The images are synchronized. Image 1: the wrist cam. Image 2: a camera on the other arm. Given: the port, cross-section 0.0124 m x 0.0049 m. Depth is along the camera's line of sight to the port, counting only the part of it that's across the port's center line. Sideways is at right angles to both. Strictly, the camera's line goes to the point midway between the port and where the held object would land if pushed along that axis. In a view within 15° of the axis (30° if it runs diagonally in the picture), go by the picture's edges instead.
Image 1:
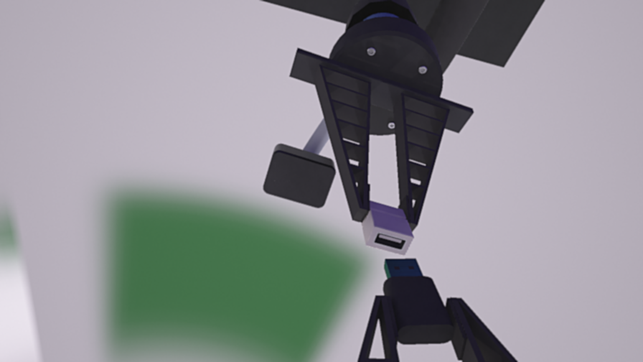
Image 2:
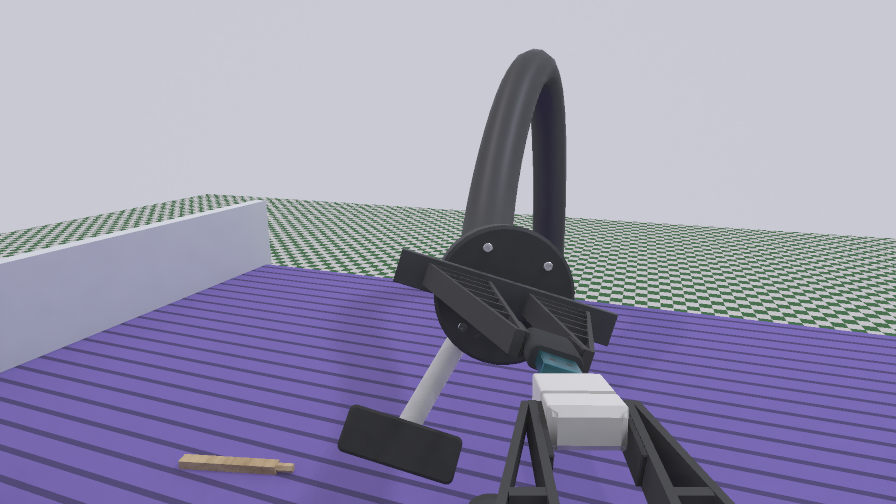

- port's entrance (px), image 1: (389, 241)
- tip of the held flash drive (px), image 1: (399, 262)
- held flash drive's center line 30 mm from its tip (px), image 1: (422, 325)
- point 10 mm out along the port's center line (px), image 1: (394, 256)
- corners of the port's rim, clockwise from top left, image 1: (378, 232), (406, 240), (401, 249), (373, 242)
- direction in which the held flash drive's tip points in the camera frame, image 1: [-0.05, -0.45, 0.89]
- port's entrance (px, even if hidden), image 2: (566, 392)
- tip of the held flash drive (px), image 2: (561, 375)
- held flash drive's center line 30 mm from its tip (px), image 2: (547, 346)
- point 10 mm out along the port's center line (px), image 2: (558, 379)
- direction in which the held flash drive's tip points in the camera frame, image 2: [-0.05, 0.10, -0.99]
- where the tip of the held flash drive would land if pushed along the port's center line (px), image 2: (571, 392)
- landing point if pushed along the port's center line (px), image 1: (393, 242)
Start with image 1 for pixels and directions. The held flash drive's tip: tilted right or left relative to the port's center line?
left
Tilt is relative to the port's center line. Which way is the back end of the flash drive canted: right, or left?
It's canted right.
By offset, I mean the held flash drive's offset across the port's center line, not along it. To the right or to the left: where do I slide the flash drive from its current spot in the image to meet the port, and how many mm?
To the left, 1 mm
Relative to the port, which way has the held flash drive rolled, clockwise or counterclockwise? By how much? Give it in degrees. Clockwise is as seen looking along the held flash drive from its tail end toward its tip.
counterclockwise, 17°
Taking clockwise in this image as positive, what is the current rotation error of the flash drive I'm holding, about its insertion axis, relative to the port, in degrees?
-17°
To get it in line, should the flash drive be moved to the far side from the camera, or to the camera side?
To the camera side, 1 mm.
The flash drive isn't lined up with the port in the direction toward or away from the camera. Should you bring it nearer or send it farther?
Nearer
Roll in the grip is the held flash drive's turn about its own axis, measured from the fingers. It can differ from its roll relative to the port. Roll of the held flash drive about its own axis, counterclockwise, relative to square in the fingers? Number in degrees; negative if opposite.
0
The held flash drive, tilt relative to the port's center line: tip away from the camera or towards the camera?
towards
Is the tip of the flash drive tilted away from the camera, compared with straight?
No
